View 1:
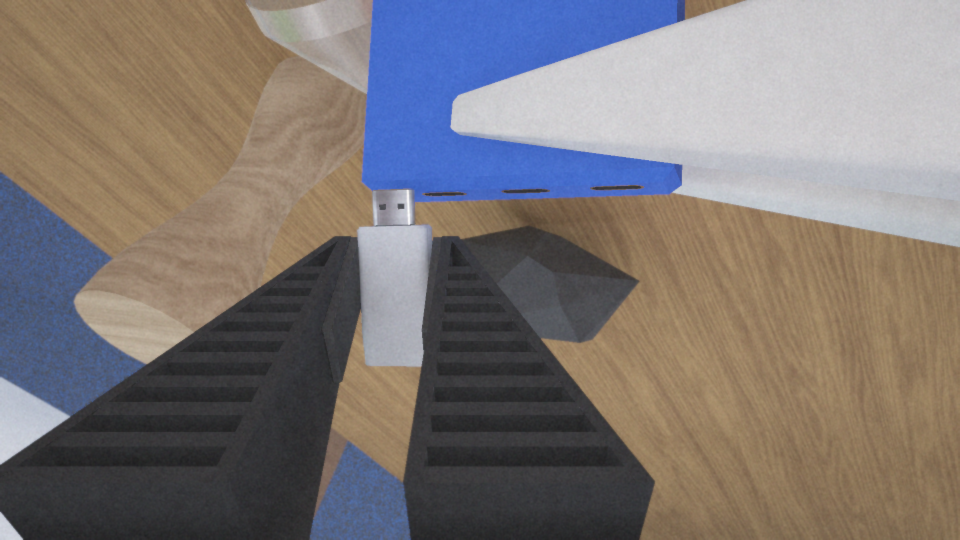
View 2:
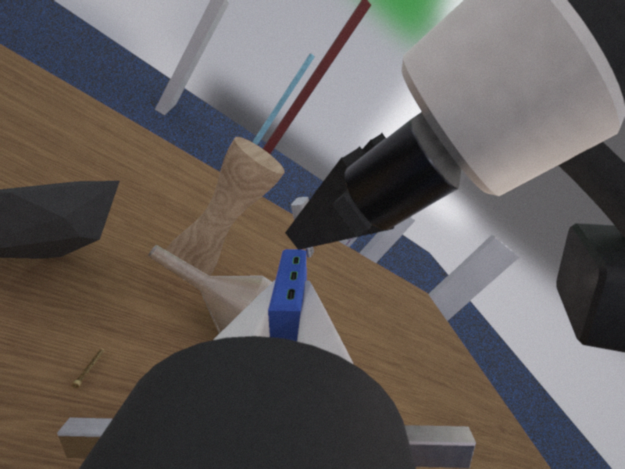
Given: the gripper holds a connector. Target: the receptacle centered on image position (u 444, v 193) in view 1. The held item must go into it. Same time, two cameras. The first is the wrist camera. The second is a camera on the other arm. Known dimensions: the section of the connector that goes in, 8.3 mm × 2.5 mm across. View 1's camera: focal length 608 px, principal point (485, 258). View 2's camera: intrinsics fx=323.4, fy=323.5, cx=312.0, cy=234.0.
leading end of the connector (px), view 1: (393, 189)
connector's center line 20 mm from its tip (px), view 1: (397, 292)
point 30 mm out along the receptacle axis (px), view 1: (436, 345)
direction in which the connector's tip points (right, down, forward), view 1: [-0.03, -1.00, -0.08]
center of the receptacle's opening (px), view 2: (296, 260)
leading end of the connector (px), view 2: (310, 254)
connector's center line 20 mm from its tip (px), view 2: (304, 223)
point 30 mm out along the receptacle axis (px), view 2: (294, 210)
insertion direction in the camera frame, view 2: [0.00, 0.92, 0.40]
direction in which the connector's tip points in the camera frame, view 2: [0.18, 0.90, 0.39]
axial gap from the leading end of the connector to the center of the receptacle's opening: 0.5 mm
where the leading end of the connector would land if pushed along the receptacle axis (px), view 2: (310, 255)
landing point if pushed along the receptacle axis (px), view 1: (393, 186)
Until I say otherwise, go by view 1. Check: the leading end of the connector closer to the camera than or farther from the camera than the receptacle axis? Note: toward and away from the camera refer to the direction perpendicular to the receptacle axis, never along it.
closer
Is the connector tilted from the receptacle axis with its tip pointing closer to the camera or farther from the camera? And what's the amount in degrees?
8.6° closer
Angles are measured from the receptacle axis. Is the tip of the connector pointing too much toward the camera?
Yes
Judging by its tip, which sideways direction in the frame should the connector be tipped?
Right
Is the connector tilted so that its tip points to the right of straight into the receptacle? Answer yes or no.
no
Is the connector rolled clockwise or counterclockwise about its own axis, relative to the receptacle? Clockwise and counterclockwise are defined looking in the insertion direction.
clockwise
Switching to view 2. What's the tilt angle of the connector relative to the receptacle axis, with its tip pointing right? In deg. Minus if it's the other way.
10.2
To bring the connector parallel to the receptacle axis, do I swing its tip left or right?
left
